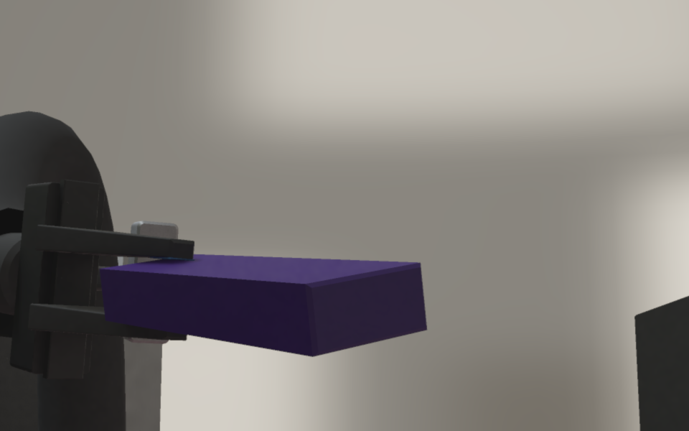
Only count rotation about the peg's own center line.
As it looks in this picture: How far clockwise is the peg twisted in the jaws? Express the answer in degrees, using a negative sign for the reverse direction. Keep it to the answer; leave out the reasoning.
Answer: -12

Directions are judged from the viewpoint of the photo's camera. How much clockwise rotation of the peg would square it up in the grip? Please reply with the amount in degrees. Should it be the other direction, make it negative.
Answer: +12

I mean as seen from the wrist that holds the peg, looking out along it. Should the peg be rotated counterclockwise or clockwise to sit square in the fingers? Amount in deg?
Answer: Counterclockwise, 12°
